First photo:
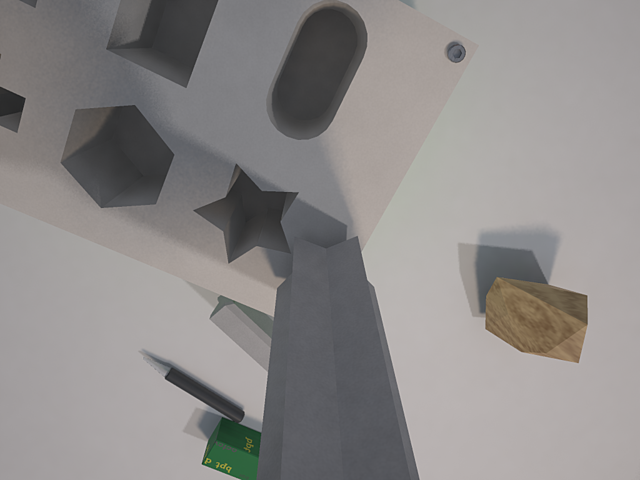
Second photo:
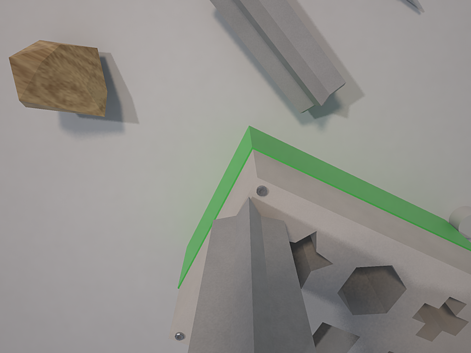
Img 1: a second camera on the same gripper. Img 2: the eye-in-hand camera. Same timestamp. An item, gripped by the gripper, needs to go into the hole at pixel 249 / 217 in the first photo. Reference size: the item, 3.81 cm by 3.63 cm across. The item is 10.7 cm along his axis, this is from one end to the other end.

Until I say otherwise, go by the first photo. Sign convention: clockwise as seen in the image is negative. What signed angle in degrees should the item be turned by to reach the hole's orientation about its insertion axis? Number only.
-26
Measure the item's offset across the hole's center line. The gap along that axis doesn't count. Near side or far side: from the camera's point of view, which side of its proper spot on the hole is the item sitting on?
Far side
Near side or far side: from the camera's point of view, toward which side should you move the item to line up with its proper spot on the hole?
Near side
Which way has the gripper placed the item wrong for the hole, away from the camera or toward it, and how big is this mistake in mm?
Away from the camera, 16.4 mm.
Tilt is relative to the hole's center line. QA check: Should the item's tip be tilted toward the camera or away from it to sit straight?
The tip should be tilted 3° away from the camera.
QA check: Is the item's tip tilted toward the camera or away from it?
The tip is tilted 3° toward the camera.
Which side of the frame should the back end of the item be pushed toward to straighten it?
Left
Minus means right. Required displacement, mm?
32.0 mm
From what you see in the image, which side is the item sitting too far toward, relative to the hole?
The right
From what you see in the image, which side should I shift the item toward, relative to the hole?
The left
